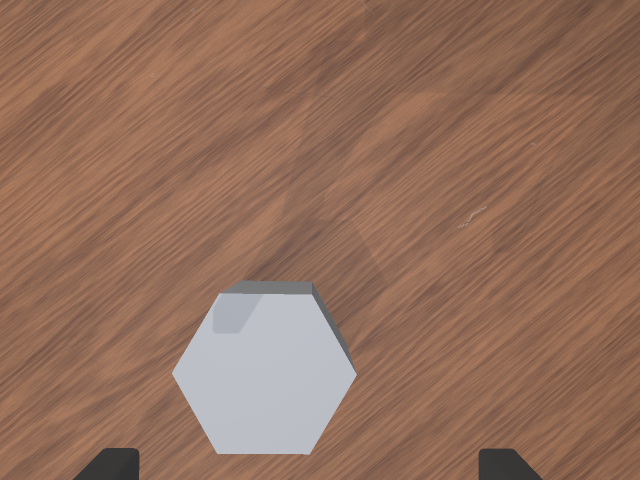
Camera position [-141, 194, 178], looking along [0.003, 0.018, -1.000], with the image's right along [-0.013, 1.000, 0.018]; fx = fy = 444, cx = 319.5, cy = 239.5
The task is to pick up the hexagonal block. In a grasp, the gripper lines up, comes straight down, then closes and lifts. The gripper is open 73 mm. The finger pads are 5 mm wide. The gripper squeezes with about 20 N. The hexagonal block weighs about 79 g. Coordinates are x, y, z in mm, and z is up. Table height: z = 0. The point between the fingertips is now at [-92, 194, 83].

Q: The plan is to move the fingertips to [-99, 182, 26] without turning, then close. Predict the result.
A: It's held firmly, and lifts cleanly.
